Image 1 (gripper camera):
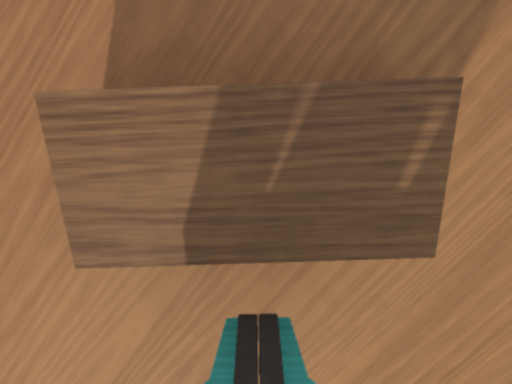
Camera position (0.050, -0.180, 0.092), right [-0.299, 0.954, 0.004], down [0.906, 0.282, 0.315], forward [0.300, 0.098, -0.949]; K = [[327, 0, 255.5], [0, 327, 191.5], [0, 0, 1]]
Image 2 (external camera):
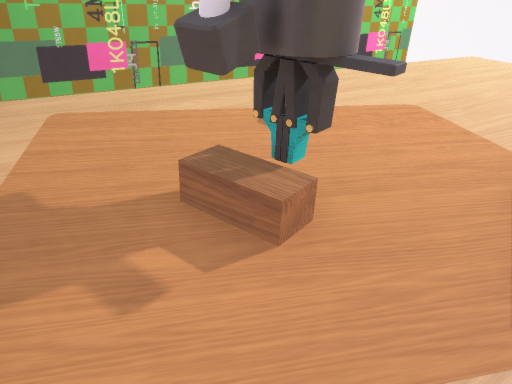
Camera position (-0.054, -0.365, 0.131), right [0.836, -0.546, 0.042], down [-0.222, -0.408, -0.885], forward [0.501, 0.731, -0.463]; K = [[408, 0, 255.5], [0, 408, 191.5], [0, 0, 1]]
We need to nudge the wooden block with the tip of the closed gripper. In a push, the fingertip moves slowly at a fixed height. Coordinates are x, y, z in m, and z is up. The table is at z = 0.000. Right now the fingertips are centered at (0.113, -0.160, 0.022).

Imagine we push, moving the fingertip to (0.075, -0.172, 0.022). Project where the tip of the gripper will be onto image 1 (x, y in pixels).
(255, 203)

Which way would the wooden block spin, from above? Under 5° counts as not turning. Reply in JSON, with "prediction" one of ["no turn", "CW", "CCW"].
{"prediction": "no turn"}
